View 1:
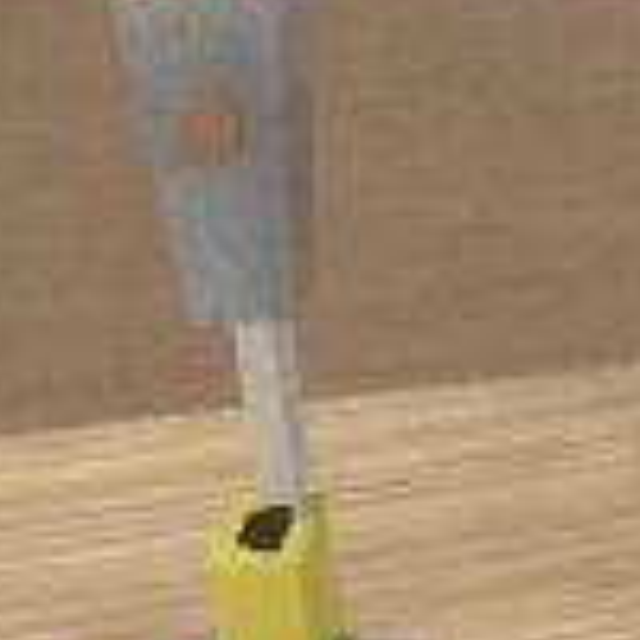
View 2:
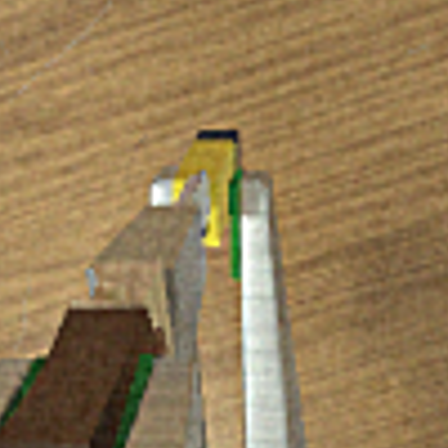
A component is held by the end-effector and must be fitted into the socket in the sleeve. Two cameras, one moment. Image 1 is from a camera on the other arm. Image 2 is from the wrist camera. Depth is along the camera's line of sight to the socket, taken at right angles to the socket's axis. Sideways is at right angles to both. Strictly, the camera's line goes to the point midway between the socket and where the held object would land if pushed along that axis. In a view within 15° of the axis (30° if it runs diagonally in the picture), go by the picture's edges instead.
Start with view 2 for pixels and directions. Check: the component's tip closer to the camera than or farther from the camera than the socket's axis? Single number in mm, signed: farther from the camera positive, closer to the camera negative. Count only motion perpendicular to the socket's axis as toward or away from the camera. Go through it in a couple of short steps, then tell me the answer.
View 2: tip at (198, 191), socket at (195, 213)
View 1: tip at (286, 486), socket at (265, 527)
Let g be the gap along the axis, d the offset away from view 2's camera, and s the offset to the right in view 2
s ≈ -1.1 mm
In view 2 it looks -3.6 mm out along the axis: 0.47 g + 0.88 d = -3.6
In view 1 it looks 3.0 mm out along the axis: 0.88 g - 0.35 d - 0.32 s = 3.0
Solving: g = 1.1 mm, d = -4.7 mm
Answer: -4.7

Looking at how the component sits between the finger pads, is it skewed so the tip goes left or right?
right

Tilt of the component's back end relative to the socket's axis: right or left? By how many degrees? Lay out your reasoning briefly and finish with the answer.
Tip at (198, 191)
50 mm back along its center line: (125, 348)
If it were straight, that would be at (125, 348)
The difference has a component of 0.0 px left
At about 7.68 px/mm, that's 0.0 / 7.68 = 0.0 mm
Its back end leans asin(0.0 / 50) = 0° that way
Answer: 0°
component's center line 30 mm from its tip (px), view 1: (235, 138)
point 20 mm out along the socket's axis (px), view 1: (227, 298)
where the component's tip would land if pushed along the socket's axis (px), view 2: (200, 188)
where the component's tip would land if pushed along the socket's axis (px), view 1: (288, 499)
